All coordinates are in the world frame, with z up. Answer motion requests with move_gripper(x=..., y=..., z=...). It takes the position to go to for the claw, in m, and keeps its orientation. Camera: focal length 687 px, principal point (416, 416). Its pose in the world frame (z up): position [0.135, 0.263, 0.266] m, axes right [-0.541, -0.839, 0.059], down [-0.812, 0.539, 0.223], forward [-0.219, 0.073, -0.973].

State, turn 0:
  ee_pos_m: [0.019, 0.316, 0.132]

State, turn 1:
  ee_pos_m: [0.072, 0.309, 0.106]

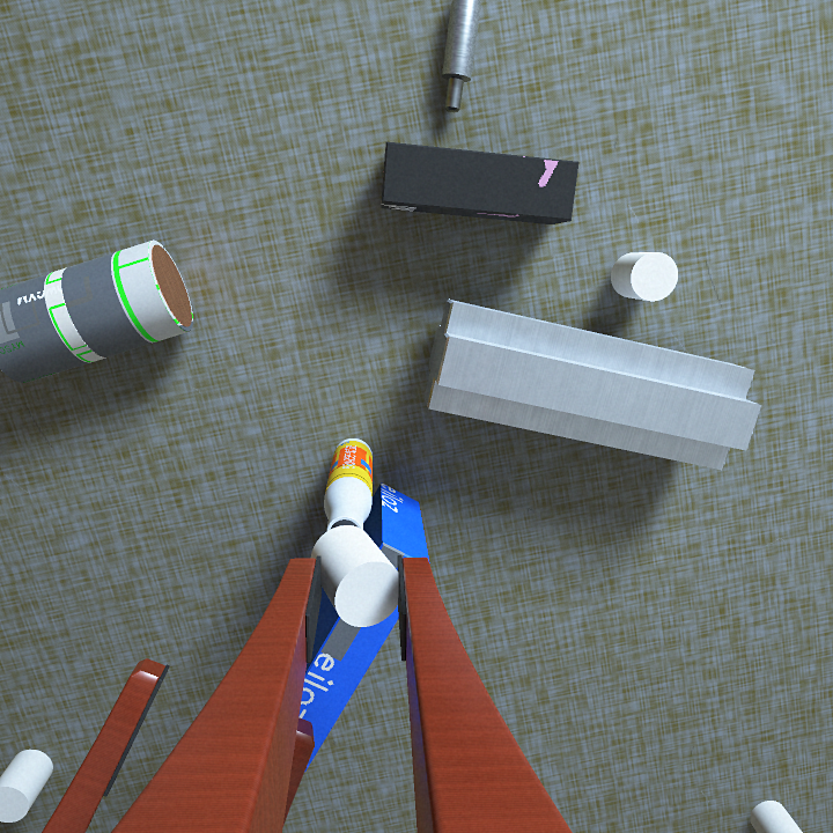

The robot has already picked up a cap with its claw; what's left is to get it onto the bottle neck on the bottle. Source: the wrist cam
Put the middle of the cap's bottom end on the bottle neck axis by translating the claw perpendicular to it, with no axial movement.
move_gripper(x=0.071, y=0.309, z=0.106)
